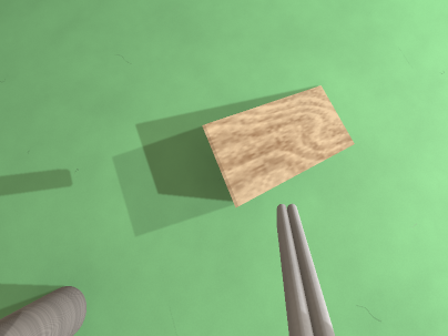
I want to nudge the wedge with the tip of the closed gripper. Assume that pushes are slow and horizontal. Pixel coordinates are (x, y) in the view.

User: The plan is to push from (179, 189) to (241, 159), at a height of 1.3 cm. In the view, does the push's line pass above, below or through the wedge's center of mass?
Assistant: Through it

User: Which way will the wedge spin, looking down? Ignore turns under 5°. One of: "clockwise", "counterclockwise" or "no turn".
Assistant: no turn
